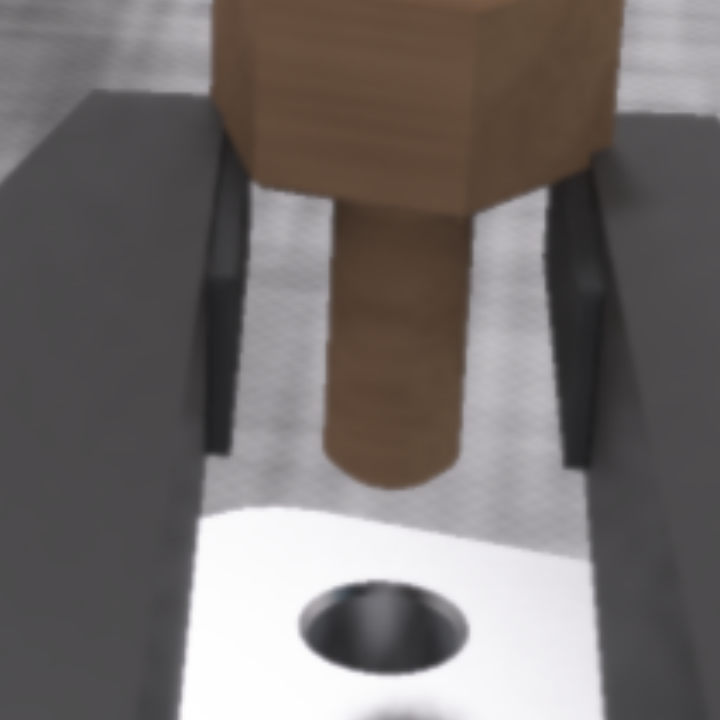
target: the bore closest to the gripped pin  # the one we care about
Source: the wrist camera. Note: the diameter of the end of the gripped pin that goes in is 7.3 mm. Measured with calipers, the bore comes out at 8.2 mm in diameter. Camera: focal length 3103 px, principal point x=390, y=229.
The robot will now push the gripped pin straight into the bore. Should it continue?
Yes. It's lined up and straight, so slide it straight in.
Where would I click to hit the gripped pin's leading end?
x=390, y=465
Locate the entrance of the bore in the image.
x=383, y=627
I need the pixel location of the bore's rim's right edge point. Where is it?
x=458, y=631
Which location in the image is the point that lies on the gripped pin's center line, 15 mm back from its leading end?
x=403, y=210
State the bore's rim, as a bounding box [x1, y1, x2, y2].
[308, 585, 458, 670]
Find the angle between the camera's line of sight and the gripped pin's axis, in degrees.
60
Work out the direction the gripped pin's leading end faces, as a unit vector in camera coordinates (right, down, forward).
[-0.04, 0.90, 0.44]
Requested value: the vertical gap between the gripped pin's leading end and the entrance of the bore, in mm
10.2
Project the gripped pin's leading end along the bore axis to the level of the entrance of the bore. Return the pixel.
x=382, y=626
